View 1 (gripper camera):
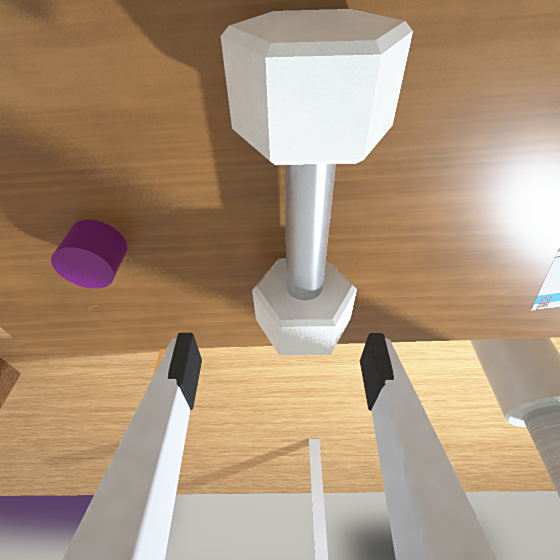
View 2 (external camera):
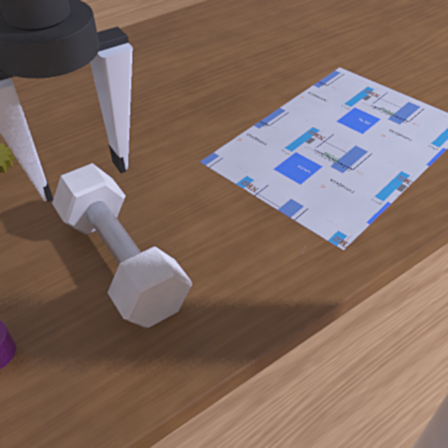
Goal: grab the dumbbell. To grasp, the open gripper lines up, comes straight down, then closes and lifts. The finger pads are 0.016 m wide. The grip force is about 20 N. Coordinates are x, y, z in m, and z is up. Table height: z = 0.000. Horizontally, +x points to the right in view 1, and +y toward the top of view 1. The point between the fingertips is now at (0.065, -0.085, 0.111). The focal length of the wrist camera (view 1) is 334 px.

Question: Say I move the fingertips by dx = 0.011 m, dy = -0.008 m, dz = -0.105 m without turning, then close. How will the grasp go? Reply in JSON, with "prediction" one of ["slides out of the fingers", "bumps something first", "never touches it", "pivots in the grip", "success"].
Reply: {"prediction": "success"}
